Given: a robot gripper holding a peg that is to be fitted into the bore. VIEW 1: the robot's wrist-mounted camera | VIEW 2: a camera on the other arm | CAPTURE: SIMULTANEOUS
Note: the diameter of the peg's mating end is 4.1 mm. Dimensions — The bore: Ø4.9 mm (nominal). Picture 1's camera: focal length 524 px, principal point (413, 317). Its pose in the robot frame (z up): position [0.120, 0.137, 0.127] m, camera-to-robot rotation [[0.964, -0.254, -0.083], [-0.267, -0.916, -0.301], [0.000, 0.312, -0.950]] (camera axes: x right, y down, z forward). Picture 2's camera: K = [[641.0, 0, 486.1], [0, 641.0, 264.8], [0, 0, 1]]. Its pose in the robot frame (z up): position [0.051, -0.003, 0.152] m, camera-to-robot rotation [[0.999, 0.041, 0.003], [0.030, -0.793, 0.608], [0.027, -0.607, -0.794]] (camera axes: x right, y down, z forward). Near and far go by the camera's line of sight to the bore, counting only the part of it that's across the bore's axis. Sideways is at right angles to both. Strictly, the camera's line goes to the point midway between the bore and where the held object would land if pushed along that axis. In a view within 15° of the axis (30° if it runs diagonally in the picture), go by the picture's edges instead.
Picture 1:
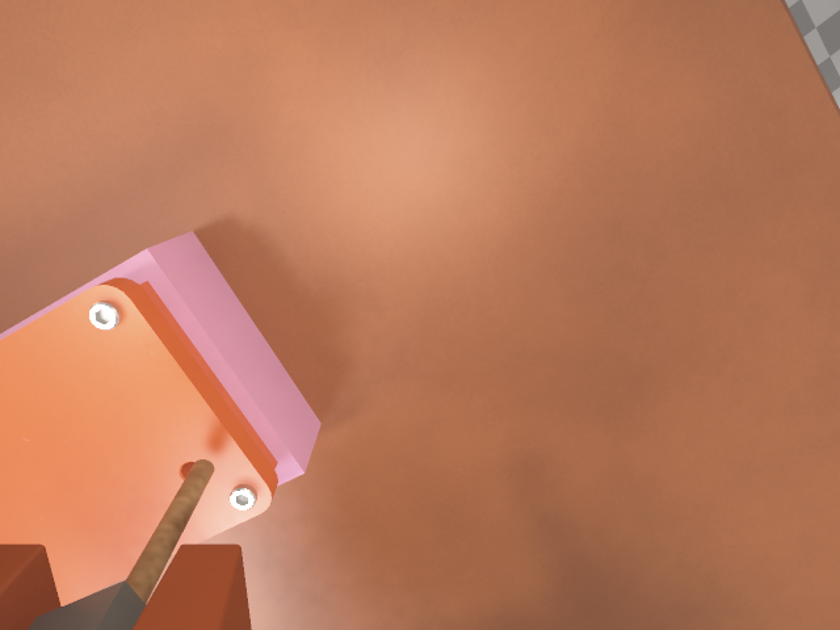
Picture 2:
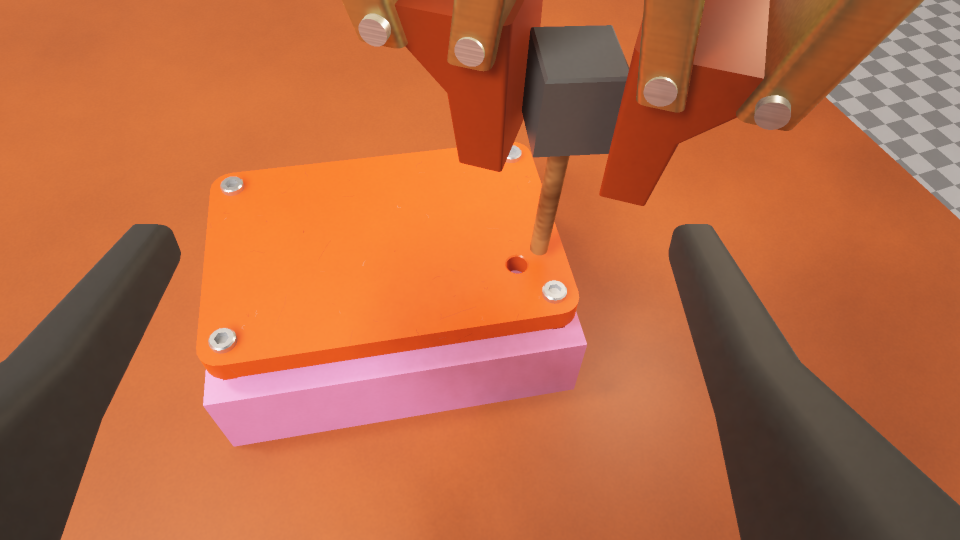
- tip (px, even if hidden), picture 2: (538, 249)
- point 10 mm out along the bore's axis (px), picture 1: (171, 504)
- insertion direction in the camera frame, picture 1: [0.00, -0.31, 0.95]
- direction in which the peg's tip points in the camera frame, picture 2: [-0.06, 0.58, 0.81]
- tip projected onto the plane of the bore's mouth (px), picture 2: (537, 257)
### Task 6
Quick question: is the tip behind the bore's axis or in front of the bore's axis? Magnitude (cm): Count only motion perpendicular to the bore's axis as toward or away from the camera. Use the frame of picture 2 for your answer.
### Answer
behind, 0.28 cm
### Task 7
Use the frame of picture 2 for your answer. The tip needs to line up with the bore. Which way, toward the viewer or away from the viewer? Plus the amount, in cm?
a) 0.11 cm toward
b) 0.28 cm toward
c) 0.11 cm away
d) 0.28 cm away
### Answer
b
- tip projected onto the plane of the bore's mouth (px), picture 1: (209, 458)
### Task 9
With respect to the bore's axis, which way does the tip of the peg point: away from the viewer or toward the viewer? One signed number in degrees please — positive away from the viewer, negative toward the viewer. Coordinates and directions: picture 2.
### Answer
2
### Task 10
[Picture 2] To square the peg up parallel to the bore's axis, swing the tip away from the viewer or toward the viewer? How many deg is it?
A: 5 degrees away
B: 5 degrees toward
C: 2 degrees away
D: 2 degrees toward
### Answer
D
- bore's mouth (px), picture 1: (192, 473)
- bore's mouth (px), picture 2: (516, 264)
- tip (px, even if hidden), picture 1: (204, 466)
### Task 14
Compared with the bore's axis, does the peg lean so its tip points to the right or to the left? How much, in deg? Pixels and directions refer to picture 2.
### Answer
left, 2 degrees
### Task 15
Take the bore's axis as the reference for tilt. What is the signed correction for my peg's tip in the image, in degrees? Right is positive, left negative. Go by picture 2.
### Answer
2°
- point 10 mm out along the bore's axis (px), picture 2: (519, 236)
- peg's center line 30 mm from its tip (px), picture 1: (135, 592)
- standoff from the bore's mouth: 0.29 cm
